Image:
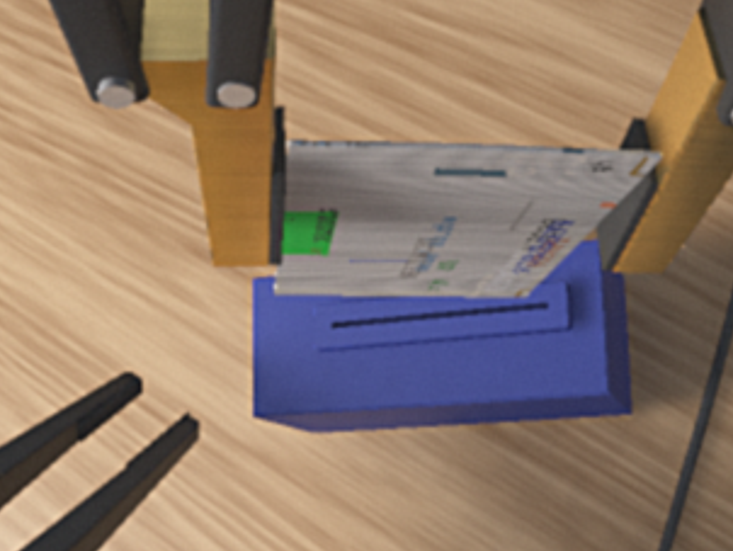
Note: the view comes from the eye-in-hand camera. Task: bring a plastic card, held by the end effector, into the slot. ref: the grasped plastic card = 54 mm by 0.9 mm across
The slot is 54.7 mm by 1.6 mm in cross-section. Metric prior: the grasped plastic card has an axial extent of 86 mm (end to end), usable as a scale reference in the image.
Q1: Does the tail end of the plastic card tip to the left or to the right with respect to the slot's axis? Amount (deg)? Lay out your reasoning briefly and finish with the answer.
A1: Leading end at (401, 294)
50 mm back along its center line: (439, 223)
If it were straight, that would be at (307, 232)
The difference has a component of 122.9 px to the right
At about 5.52 px/mm, that's 122.9 / 5.52 = 22.3 mm
Its tail end leans asin(22.3 / 50) = 26° that way, so its leading end points to the left
=> Right, 26 degrees
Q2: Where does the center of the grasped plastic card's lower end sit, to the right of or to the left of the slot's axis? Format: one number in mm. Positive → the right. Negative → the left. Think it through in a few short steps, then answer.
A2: Leading end at (401, 294), slot at (436, 315)
Gap along the axis ≈ 32.8 mm
Pushed straight in, it lands at (445, 323)
Its miss has a component of 8.7 px to the right
Scale that way ≈ 4.0 px/mm
Offset = 8.7 / 4.0 = 2.2 mm
=> +2.2
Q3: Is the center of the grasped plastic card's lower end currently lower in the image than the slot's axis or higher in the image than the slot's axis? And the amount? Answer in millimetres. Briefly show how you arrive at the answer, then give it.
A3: Leading end at (401, 294), slot at (436, 315)
Gap along the axis ≈ 32.8 mm
Pushed straight in, it lands at (445, 323)
Its miss has a component of 9.0 px toward the bottom of the picture
Scale that way ≈ 4.08 px/mm
Offset = 9.0 / 4.08 = 2.2 mm
=> Lower, 2.2 mm
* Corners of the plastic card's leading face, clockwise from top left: (280, 291), (518, 293), (518, 297), (280, 295)
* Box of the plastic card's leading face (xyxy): [280, 291, 518, 297]
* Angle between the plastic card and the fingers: 15 degrees
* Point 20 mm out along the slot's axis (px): (410, 297)
